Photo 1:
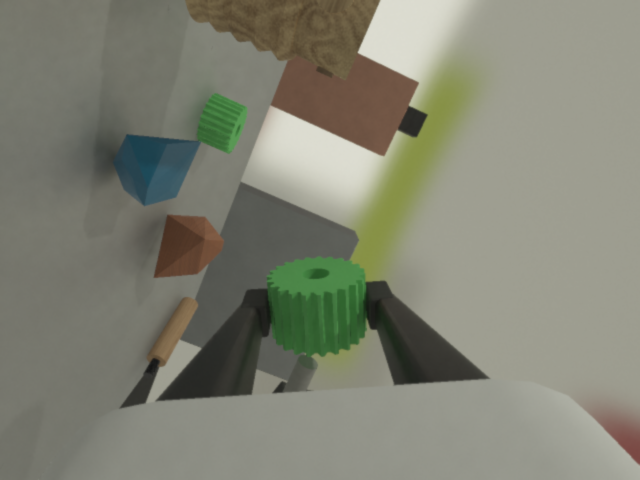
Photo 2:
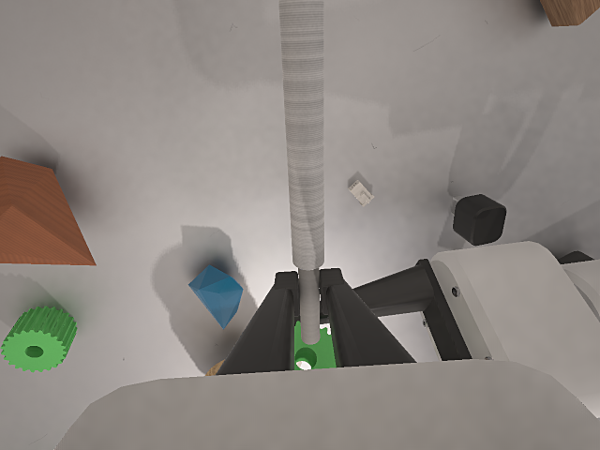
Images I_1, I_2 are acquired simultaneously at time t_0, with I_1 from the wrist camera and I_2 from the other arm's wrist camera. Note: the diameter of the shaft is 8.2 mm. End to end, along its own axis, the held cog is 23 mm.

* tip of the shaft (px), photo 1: (308, 361)
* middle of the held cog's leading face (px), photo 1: (319, 329)
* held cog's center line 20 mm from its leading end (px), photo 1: (316, 280)
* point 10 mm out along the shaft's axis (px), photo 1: (318, 340)
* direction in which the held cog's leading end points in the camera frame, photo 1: [0.06, 0.95, 0.30]
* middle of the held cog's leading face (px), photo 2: (305, 358)
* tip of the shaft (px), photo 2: (310, 337)
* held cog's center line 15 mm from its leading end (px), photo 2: (303, 367)
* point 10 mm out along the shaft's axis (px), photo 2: (311, 353)
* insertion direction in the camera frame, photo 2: [-0.04, -0.87, -0.48]
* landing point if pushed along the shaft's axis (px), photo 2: (305, 336)
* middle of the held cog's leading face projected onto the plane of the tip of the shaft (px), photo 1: (306, 357)
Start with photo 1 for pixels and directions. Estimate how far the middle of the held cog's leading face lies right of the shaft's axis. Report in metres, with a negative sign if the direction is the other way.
-0.0014
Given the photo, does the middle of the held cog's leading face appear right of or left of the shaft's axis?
left
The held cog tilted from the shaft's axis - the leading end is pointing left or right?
right
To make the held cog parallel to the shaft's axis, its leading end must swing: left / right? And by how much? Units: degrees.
left, 25°
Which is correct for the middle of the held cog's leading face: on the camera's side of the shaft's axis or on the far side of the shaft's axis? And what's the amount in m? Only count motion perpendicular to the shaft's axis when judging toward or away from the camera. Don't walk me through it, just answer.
far side, 0.0019 m
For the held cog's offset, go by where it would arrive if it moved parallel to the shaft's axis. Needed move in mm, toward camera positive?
1.9 mm
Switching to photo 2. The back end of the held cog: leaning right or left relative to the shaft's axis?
left
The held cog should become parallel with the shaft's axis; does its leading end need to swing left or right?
left
